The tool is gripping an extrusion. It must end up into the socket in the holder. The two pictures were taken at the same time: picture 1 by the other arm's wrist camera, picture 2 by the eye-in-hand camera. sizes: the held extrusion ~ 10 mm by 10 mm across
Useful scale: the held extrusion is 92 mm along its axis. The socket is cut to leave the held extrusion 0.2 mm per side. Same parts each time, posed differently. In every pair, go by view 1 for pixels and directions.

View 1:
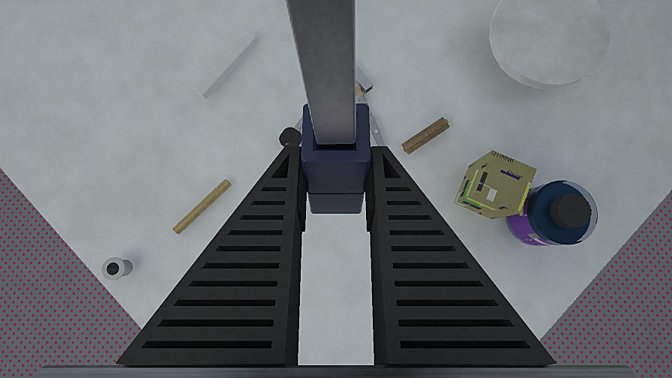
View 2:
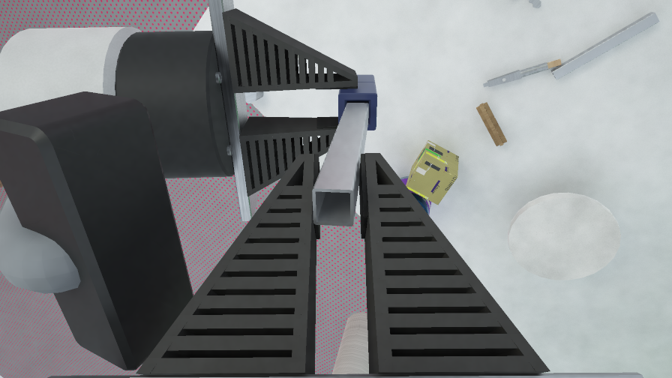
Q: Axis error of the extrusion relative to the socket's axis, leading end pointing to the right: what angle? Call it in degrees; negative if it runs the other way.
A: 3

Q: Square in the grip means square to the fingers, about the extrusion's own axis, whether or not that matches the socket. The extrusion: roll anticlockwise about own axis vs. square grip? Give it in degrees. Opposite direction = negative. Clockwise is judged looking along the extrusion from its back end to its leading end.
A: 0

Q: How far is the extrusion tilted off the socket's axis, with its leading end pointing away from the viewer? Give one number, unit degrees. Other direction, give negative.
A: 4

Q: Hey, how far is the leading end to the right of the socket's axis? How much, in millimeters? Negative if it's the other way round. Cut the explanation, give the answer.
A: 0.0

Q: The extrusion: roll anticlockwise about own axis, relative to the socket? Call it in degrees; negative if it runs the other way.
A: 0

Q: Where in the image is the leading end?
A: (335, 126)

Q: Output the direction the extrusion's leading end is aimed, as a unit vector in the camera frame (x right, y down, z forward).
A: [0.05, 0.33, 0.94]

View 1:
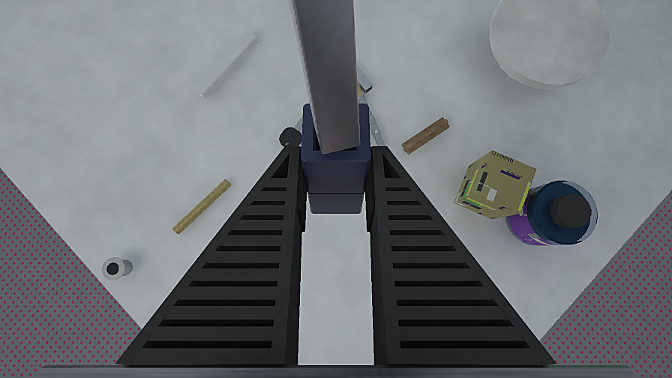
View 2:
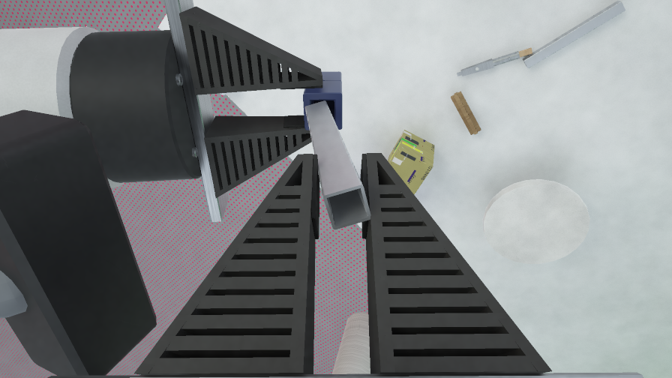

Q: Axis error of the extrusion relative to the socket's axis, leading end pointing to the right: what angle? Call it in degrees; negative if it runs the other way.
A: 5

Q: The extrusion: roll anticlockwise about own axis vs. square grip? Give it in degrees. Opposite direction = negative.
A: 14

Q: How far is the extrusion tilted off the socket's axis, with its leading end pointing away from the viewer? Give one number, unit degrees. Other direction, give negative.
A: -7

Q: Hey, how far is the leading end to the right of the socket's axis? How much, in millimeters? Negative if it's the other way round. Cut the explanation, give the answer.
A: 0.2

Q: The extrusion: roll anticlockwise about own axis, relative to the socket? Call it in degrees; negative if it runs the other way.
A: 14

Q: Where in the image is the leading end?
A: (336, 134)

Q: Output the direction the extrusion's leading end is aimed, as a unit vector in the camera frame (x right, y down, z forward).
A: [0.08, 0.50, 0.86]

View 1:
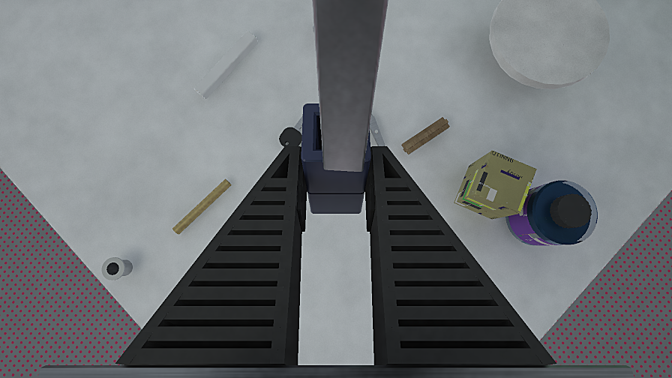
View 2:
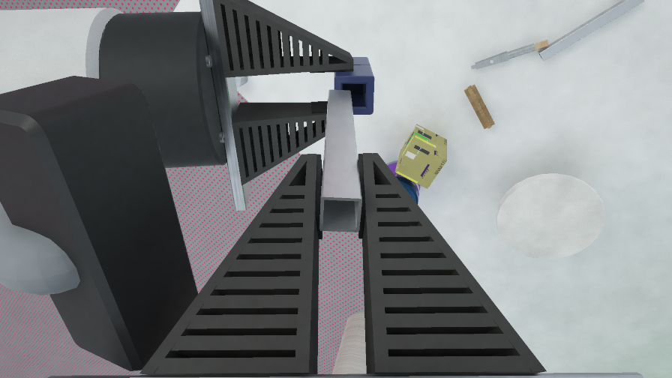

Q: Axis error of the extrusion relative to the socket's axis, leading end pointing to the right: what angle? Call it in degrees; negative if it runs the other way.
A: 0

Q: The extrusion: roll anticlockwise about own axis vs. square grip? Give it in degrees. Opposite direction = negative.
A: -4

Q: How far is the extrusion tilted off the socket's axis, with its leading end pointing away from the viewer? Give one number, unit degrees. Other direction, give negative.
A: 0

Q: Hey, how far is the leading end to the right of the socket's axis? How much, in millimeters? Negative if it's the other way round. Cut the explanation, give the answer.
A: 2.2

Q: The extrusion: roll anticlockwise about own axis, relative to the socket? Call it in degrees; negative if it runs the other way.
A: -4

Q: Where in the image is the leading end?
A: (344, 153)

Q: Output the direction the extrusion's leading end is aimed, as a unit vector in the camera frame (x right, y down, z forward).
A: [0.00, 0.39, 0.92]

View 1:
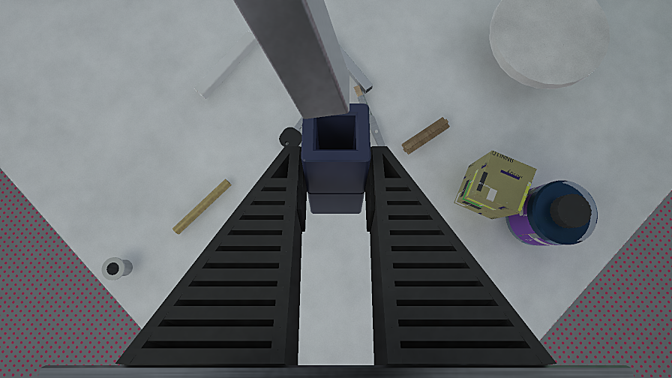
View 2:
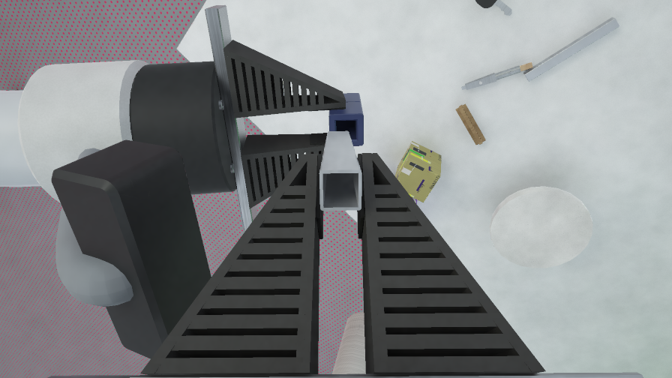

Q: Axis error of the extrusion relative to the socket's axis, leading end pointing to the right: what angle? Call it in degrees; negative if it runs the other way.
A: 14

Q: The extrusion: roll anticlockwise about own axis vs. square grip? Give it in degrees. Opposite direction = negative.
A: 0

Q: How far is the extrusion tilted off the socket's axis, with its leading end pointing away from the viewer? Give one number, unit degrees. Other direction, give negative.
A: -1

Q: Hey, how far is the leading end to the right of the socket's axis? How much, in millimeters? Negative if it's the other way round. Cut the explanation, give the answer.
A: -2.1

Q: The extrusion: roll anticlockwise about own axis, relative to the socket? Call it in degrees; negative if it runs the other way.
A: -1

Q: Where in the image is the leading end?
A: (326, 96)

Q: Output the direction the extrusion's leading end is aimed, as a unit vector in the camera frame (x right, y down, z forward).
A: [0.25, 0.39, 0.89]

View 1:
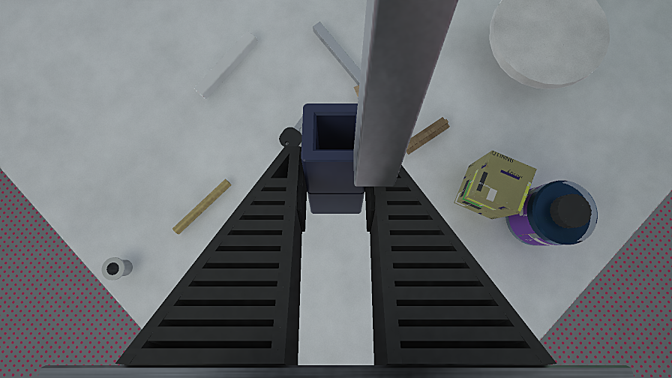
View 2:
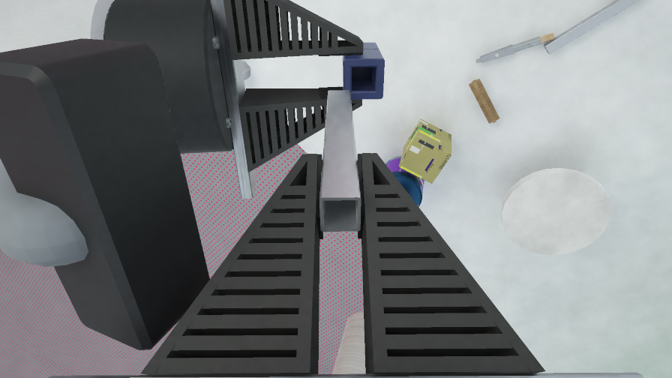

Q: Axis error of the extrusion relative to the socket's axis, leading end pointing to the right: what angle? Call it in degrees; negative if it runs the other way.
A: 0

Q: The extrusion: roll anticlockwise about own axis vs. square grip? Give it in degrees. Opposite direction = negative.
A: 0

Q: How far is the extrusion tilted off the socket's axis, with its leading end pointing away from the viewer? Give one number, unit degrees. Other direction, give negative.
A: 0

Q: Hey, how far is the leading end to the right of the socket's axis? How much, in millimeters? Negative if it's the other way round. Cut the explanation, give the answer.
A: 10.4

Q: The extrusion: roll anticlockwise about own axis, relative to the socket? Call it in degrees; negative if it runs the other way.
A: 0

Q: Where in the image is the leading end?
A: (373, 168)

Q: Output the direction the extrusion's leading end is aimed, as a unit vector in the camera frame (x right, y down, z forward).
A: [0.00, 0.39, 0.92]

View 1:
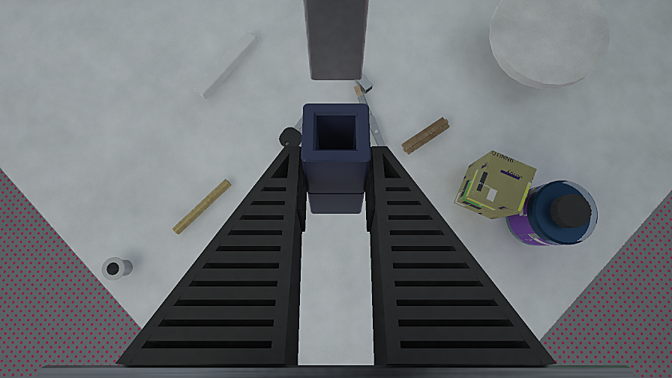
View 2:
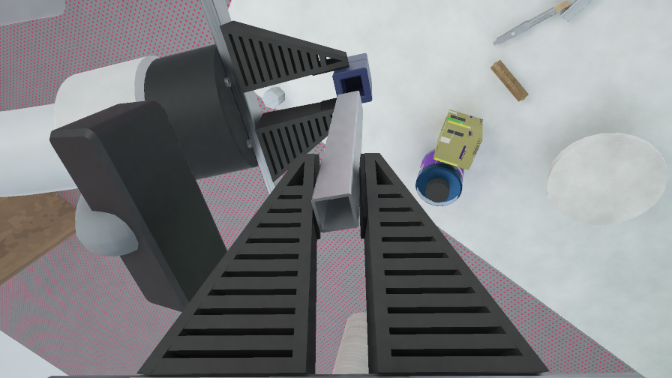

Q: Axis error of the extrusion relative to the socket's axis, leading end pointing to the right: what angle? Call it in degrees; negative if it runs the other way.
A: 0

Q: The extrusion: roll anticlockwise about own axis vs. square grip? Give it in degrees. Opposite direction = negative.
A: 12

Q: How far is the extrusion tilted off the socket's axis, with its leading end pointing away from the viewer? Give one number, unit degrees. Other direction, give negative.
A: 0

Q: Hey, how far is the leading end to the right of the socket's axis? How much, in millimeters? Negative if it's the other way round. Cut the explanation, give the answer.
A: 0.0

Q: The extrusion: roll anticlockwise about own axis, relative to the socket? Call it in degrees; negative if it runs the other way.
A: 0

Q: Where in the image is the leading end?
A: (336, 59)

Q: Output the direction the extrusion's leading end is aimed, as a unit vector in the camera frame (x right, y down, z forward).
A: [0.00, 0.39, 0.92]
